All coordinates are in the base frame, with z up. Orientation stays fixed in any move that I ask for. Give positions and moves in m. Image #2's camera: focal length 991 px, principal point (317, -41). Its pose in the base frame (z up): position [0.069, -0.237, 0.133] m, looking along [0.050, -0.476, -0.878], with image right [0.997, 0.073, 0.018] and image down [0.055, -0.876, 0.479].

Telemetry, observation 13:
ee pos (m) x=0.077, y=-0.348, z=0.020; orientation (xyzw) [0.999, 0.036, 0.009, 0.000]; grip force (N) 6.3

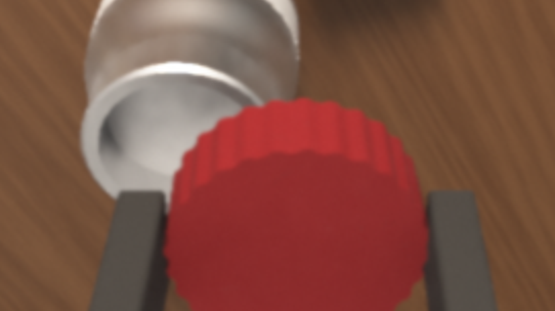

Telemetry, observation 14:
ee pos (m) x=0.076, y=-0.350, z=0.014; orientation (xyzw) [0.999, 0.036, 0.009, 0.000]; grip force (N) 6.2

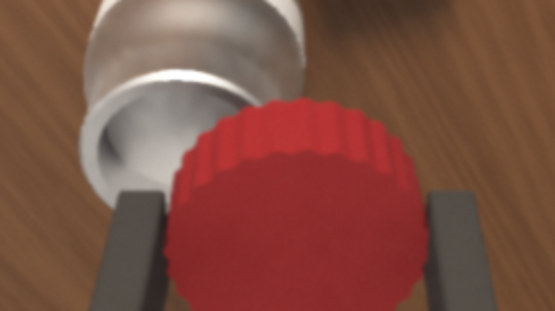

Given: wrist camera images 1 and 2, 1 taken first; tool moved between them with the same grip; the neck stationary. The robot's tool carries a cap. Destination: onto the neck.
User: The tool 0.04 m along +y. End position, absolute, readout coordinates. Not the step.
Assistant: x=0.076, y=-0.310, z=0.014
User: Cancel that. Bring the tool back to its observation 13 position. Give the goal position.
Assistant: x=0.077, y=-0.348, z=0.020
